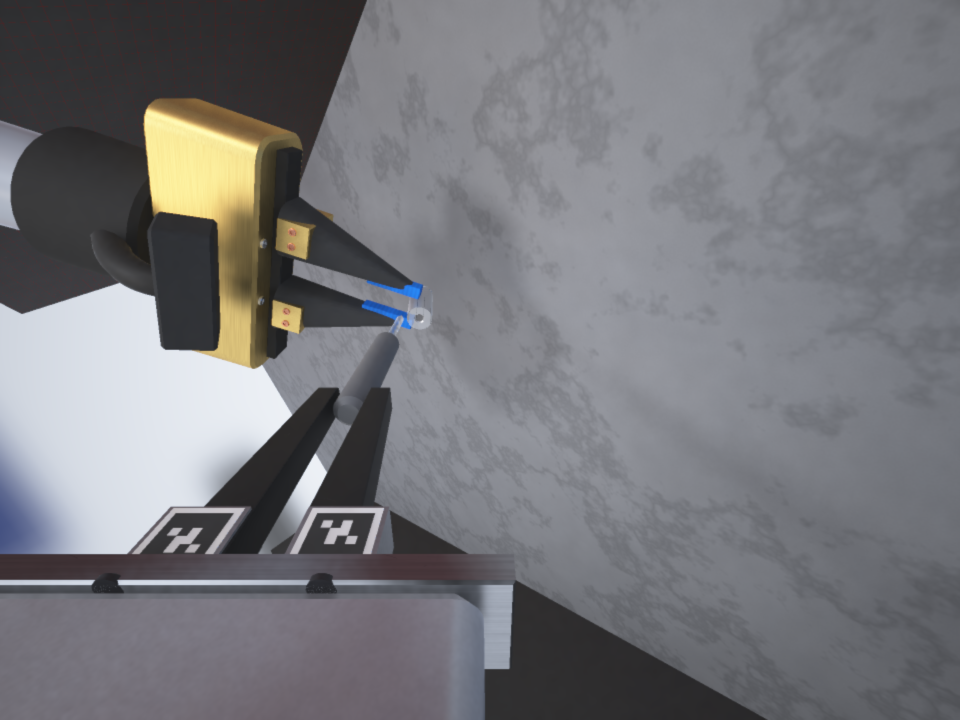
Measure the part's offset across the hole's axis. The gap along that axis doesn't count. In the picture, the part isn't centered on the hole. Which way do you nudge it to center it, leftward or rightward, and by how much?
Rightward, 10 mm
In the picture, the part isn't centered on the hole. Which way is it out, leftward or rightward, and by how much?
Leftward, 10 mm
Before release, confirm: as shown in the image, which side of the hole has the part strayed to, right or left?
Left
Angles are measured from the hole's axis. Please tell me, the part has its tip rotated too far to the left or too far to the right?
Too far to the right.
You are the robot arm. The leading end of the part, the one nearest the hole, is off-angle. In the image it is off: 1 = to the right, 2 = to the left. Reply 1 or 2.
1
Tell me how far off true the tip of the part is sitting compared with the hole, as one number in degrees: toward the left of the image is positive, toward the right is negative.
-6°
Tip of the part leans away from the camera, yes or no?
Yes
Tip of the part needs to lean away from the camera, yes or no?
No
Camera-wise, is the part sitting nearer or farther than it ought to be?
nearer
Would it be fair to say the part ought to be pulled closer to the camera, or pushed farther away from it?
pushed
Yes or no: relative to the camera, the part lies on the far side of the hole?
No
